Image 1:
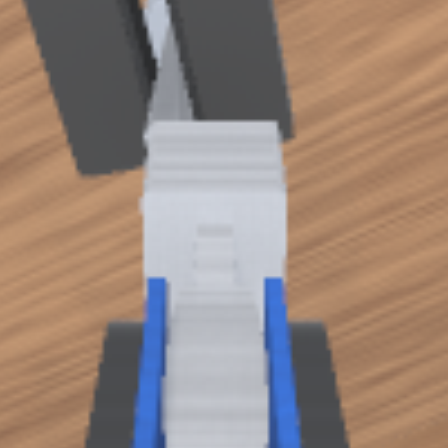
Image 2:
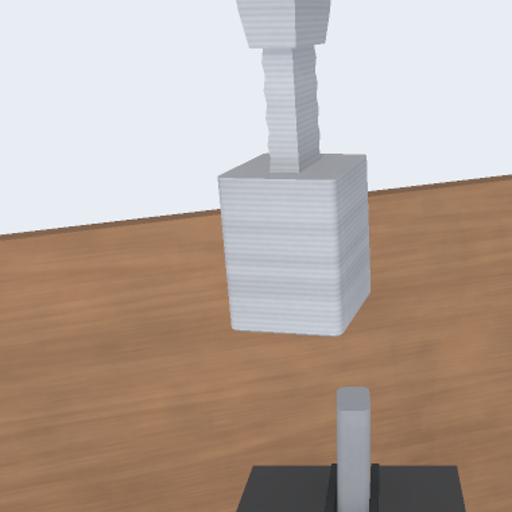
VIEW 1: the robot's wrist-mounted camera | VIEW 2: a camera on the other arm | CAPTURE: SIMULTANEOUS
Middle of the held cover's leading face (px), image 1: (214, 189)
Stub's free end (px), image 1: (167, 152)
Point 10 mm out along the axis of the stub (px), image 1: (161, 186)
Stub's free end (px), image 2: (353, 398)
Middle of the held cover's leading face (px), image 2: (305, 310)
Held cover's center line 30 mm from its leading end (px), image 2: (290, 66)
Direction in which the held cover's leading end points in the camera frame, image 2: [0.02, 0.94, 0.33]
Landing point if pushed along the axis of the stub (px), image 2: (307, 396)
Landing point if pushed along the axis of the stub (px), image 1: (217, 146)

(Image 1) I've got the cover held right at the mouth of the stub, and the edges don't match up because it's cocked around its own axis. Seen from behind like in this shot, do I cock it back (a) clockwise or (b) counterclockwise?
b

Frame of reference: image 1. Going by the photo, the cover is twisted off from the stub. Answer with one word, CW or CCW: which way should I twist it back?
CCW

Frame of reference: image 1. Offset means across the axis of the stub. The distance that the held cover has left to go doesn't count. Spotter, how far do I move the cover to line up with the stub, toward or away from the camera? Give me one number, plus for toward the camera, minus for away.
-1 mm

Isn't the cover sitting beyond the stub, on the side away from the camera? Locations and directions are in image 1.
No

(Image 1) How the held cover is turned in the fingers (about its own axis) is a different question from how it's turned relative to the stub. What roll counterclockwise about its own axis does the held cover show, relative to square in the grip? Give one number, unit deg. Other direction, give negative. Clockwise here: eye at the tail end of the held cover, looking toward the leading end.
0.0

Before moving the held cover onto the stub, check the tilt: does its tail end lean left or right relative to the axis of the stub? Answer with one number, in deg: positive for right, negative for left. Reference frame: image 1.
1.7
